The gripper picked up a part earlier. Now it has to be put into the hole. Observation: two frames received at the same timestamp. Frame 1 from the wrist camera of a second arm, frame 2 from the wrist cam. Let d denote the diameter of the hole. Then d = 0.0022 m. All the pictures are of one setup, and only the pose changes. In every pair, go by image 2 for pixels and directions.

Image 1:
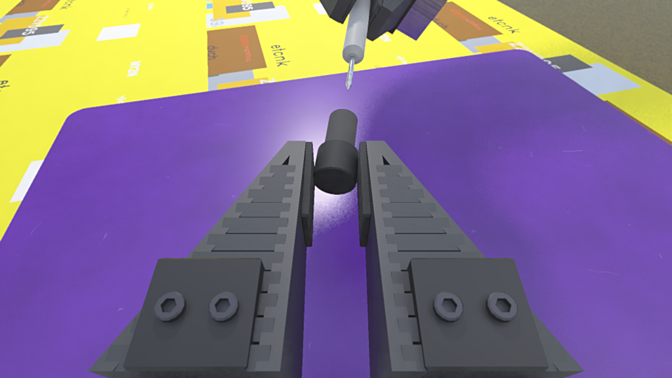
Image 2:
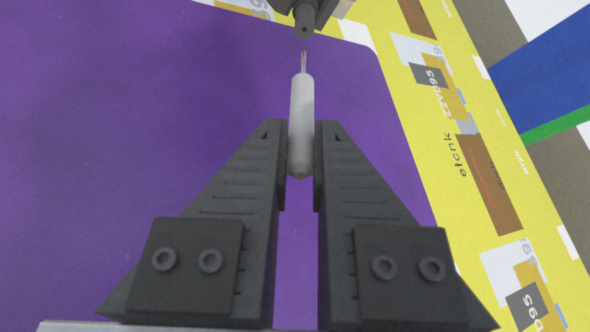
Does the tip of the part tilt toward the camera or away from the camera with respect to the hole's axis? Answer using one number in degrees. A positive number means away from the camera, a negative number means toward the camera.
0
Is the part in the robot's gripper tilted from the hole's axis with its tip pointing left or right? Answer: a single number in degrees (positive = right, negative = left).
0
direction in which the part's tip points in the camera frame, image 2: [0.04, -0.81, 0.59]

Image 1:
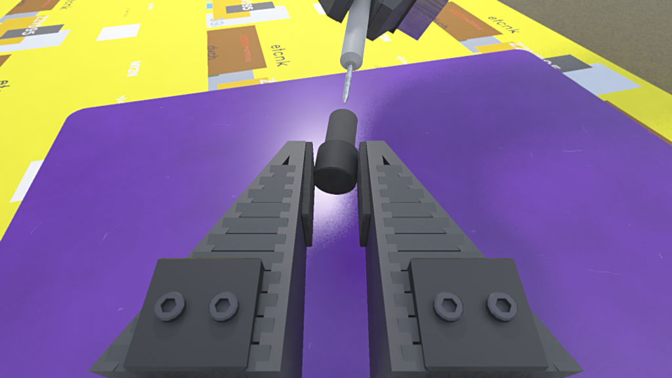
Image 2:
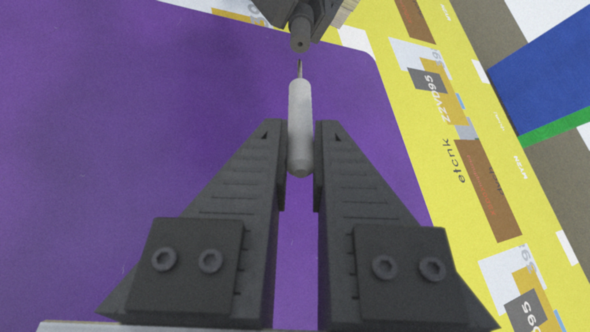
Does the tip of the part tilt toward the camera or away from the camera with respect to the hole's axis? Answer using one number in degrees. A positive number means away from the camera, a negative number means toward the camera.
+5
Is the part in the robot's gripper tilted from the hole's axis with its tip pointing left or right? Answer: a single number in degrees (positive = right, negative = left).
-2
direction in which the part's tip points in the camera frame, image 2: [0.00, -0.75, 0.66]

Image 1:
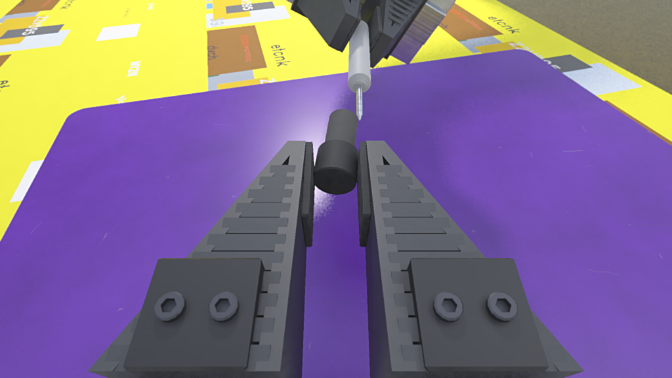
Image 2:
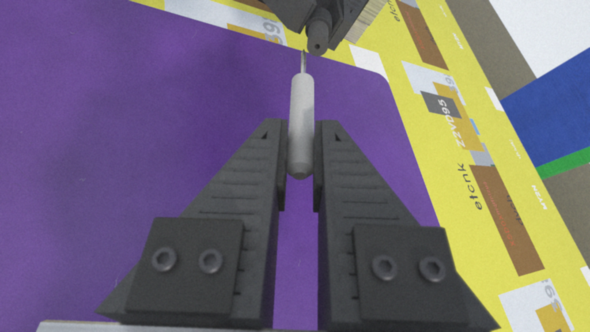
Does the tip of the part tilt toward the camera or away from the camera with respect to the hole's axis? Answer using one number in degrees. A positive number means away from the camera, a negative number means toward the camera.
-5
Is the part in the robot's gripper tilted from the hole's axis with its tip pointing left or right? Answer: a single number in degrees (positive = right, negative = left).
-3
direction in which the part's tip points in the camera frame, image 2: [0.04, -0.81, 0.59]

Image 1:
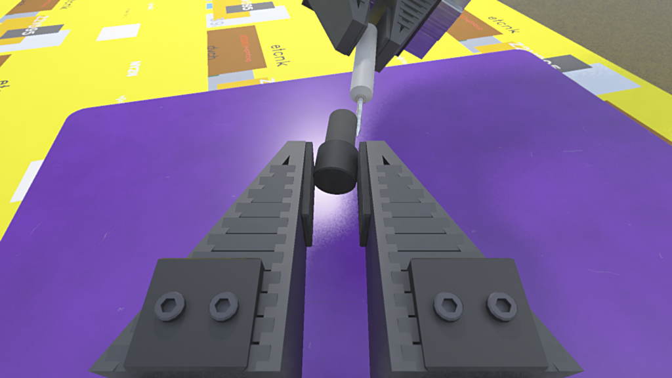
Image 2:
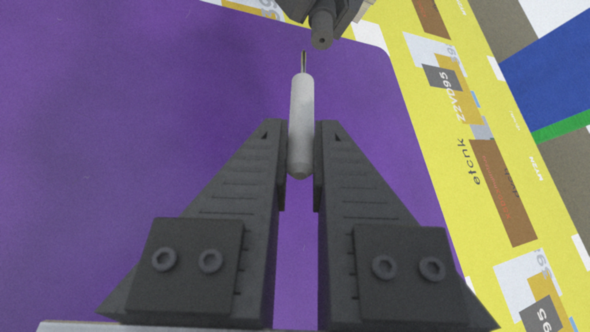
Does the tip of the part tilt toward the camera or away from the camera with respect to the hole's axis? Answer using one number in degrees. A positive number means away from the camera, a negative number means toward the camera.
+1
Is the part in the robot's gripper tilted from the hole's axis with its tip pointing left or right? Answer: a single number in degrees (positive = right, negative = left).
-1
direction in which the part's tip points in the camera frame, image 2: [0.04, -0.81, 0.59]

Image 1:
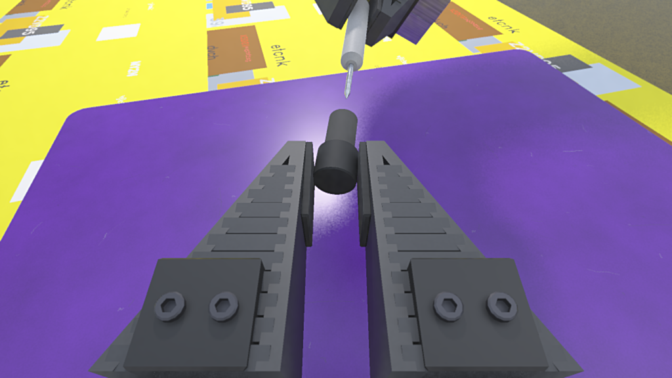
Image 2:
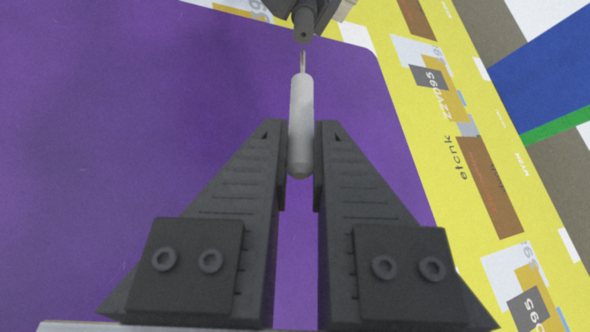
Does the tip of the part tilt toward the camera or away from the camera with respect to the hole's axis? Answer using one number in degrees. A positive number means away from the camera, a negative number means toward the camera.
0
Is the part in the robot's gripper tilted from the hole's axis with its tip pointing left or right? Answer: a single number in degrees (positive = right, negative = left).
0
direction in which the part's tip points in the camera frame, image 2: [0.03, -0.81, 0.59]
